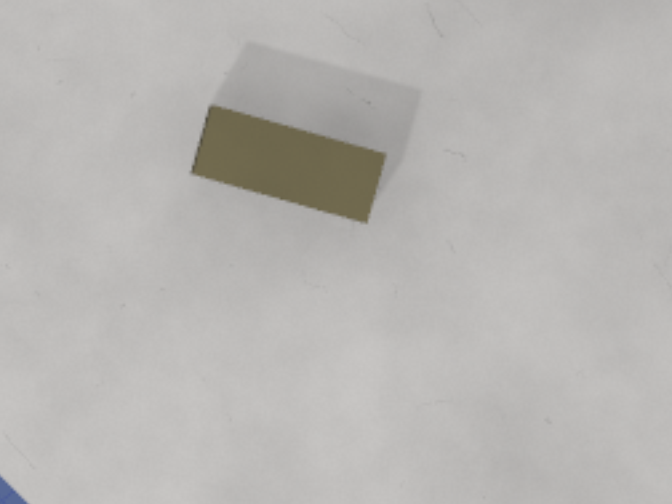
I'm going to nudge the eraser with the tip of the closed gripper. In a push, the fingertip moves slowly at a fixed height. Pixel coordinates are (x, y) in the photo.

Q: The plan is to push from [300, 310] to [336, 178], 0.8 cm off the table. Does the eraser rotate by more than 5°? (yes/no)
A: yes
